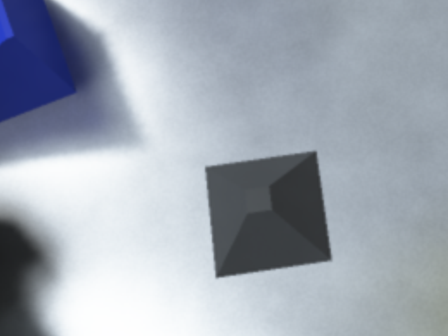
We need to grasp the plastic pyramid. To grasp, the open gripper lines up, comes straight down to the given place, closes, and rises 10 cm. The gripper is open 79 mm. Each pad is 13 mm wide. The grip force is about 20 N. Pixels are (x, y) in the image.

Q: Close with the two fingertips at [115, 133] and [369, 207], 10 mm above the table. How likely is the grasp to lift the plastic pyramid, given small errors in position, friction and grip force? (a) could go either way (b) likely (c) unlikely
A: c
